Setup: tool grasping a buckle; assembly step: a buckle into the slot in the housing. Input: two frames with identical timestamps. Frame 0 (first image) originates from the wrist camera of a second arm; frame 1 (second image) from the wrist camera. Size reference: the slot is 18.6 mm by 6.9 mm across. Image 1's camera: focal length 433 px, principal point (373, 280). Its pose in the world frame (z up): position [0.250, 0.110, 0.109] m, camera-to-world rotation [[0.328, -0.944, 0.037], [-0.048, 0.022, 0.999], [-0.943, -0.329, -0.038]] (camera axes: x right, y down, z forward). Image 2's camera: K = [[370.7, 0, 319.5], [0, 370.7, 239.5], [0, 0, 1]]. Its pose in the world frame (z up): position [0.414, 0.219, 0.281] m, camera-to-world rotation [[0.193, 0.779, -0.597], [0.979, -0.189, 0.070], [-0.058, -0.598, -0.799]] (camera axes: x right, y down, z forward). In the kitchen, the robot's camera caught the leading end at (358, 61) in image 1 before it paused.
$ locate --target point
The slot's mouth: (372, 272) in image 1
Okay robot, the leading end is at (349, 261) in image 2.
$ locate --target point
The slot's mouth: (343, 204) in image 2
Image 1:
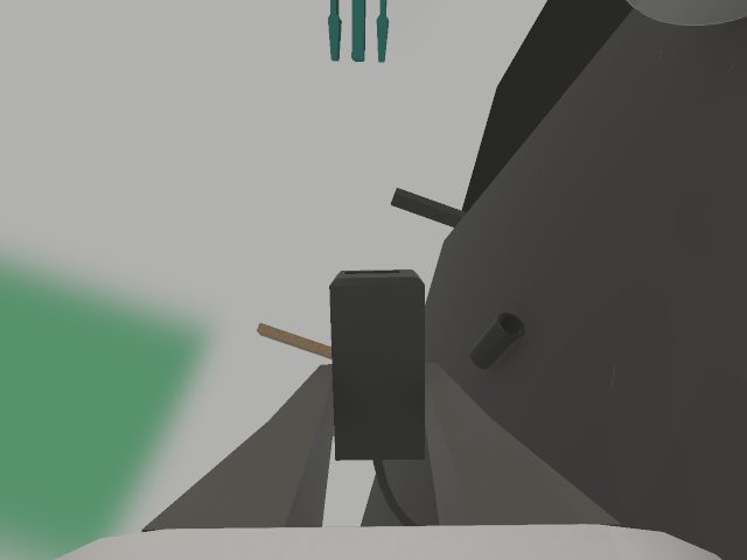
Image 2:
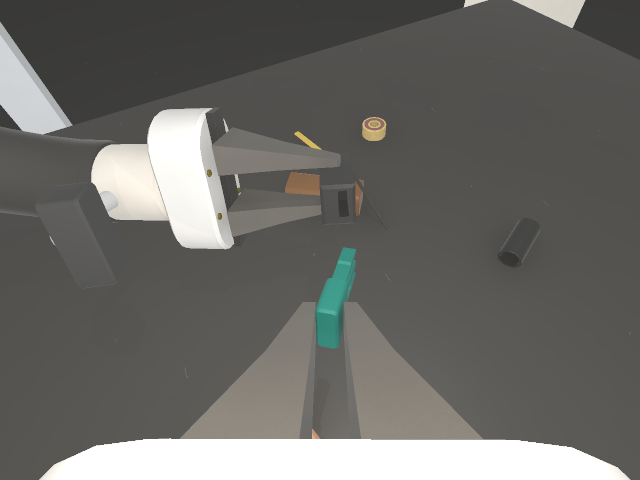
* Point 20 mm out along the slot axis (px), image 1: (371, 211)
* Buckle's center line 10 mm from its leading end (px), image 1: (358, 24)
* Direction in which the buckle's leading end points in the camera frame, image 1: [-0.03, 0.92, 0.40]
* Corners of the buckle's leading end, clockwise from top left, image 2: (342, 247), (356, 249), (355, 275), (342, 273)
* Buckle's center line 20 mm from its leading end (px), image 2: (340, 289)
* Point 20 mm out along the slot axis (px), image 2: (345, 219)
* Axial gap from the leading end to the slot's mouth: 66.5 mm
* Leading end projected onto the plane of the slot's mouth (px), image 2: (342, 199)
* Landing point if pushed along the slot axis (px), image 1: (363, 272)
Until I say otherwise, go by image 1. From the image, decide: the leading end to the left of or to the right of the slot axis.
Left
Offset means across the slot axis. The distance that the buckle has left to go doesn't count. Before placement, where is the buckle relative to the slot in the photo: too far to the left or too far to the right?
It's too far to the left.
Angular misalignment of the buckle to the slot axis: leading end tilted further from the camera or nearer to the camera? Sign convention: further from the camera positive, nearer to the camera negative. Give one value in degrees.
15.3
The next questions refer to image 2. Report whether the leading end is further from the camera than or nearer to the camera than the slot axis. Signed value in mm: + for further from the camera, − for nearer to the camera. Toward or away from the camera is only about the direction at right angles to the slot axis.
-3.1
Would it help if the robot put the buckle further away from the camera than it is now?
Yes
